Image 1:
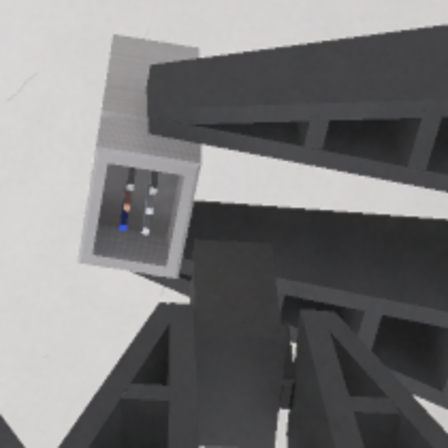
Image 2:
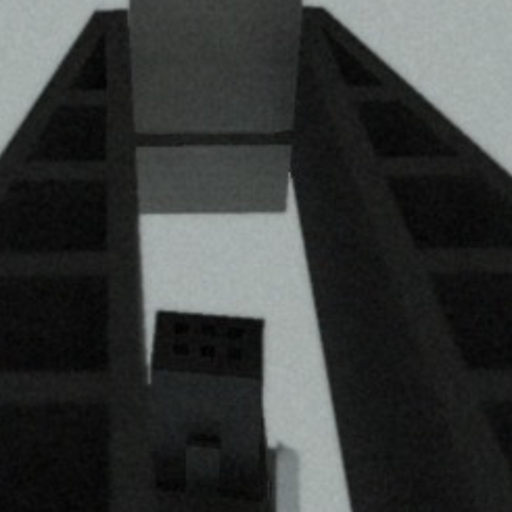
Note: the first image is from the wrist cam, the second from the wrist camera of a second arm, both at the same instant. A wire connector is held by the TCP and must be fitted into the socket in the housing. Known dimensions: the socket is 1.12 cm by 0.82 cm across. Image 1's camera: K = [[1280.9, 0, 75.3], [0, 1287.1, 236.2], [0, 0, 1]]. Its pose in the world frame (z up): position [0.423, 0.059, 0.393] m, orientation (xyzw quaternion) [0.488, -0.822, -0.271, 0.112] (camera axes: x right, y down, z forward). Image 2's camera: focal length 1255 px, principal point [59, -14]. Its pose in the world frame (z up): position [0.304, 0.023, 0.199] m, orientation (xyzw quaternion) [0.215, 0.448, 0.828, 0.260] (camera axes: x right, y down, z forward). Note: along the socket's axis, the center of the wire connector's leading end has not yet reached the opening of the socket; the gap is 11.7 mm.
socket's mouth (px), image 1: [137, 216]
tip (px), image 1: [228, 286]
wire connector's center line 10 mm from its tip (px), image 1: [231, 341]
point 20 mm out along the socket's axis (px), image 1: [130, 315]
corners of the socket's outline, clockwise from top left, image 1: [107, 163], [184, 175], [166, 266], [92, 255]
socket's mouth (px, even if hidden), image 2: [203, 177]
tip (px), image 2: [208, 341]
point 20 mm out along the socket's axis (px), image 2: [199, 327]
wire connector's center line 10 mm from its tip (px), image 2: [205, 413]
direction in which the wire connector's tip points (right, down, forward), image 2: [-0.03, -0.85, -0.52]
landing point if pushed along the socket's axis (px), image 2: [211, 247]
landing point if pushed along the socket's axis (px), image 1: [225, 230]
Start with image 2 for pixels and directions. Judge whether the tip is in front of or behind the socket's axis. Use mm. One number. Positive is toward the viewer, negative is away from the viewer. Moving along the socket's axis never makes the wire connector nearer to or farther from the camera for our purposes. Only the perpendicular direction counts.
9.6
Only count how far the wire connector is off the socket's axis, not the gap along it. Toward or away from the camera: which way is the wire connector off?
Toward the camera
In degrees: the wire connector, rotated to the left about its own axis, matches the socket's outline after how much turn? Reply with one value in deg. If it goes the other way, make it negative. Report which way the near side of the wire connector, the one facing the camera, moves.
-7
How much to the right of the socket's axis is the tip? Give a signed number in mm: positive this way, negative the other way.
1.0
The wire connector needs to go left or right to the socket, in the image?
Left
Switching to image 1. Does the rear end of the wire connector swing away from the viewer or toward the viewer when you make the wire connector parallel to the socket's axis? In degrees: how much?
0°
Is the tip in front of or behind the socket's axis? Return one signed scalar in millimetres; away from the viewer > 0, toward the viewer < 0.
1.6
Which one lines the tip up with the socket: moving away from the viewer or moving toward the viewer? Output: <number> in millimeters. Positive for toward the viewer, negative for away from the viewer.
1.6
